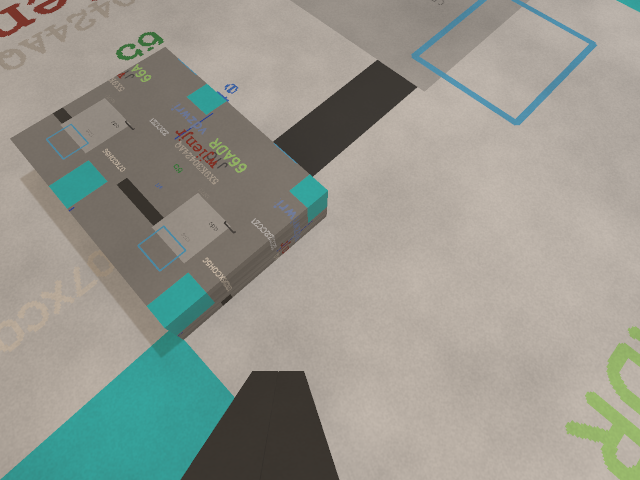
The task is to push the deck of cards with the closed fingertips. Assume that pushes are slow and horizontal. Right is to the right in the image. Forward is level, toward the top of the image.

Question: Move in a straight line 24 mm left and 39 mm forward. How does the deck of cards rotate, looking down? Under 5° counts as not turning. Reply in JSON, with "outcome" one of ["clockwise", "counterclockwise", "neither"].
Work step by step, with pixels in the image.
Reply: The push goes from (278, 379) to (208, 251).
In the image, it goes mostly up.
The center of mass is at (173, 178).
The push's line passes through the center of mass.
Pushing up, through the center of mass, slides it with almost no turn.
Answer: {"outcome": "neither"}

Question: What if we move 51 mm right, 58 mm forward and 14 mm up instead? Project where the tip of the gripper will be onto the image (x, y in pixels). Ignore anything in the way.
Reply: (448, 177)

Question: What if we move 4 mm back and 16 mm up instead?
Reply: (272, 391)

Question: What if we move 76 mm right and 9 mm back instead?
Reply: (555, 413)
